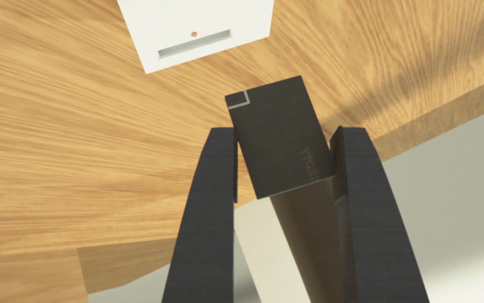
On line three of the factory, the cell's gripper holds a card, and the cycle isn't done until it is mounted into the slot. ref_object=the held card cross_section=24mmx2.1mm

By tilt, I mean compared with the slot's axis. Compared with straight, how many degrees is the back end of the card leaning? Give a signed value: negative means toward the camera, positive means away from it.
+4°
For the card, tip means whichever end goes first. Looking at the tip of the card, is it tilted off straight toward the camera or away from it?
Toward
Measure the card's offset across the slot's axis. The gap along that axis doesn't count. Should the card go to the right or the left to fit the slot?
It should go to the left.
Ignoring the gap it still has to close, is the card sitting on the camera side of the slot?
Yes
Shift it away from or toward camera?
Away
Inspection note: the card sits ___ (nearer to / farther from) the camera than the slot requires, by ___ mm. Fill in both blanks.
Nearer to, 5.0 mm
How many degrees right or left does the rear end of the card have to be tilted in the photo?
4° right.
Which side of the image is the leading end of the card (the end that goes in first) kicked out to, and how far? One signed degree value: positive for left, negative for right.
-4°
